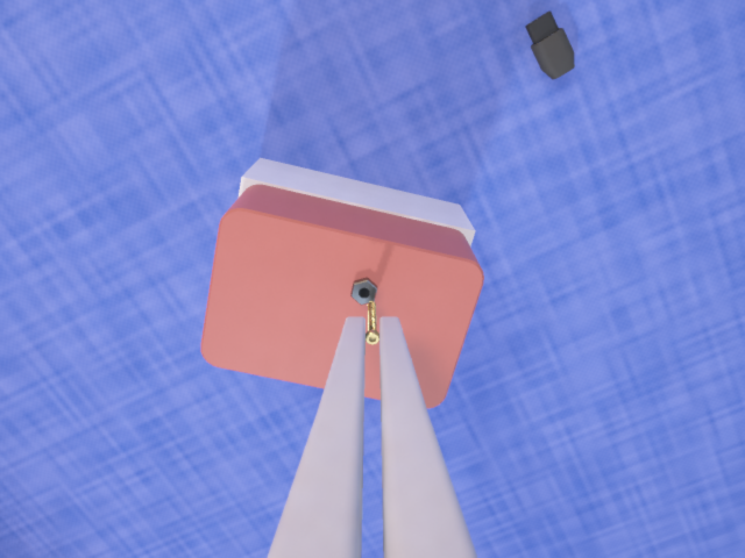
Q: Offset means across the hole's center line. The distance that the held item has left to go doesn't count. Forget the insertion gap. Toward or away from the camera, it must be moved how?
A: Toward the camera
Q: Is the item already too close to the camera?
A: No
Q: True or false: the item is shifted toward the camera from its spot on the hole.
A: False
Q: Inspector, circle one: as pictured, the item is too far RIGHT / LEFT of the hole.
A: Right
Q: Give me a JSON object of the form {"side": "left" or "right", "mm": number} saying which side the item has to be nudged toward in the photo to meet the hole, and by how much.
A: {"side": "left", "mm": 2.7}
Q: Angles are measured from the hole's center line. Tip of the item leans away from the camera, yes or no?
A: No
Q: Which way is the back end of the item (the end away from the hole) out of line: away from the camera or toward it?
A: Away from the camera
